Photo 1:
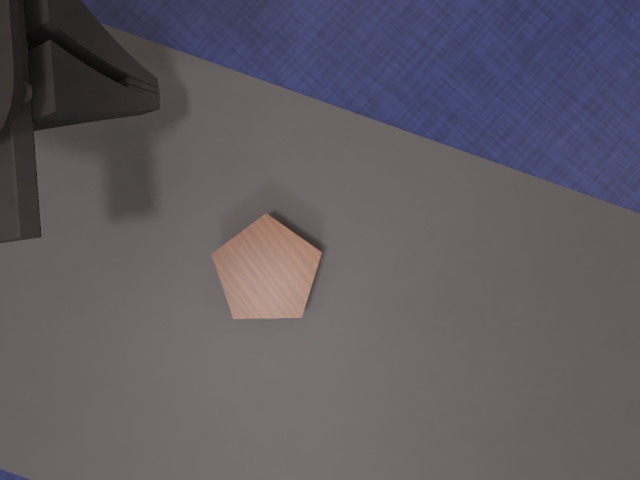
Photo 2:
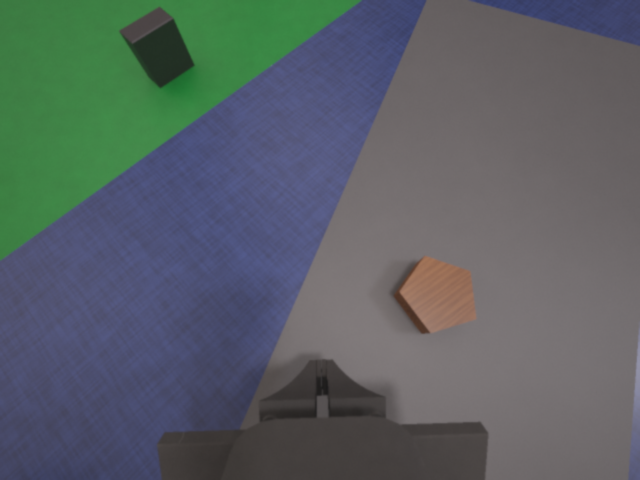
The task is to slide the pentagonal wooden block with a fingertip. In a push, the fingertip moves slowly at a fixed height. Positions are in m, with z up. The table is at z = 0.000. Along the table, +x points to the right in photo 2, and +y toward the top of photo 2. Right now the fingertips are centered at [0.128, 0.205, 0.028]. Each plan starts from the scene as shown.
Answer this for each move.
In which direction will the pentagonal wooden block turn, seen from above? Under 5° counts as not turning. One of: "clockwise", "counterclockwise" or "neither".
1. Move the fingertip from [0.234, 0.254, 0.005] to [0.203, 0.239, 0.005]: clockwise
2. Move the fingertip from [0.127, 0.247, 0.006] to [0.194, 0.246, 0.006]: neither
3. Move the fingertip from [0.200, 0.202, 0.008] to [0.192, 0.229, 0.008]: clockwise
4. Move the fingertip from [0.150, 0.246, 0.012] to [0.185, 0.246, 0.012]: neither
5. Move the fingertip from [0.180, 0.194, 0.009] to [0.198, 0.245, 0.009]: neither
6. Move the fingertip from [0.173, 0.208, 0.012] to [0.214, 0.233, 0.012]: counterclockwise
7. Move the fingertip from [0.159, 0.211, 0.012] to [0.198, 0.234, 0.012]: counterclockwise
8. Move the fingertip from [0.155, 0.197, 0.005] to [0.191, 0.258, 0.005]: clockwise
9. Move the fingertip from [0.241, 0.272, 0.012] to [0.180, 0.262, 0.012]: counterclockwise
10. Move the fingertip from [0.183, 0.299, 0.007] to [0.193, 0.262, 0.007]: neither
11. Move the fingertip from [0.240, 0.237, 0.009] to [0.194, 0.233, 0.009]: clockwise
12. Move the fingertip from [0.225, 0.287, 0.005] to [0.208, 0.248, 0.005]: clockwise
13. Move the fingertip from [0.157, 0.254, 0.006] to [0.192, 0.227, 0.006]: counterclockwise
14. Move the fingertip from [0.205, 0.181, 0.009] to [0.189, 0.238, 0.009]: clockwise
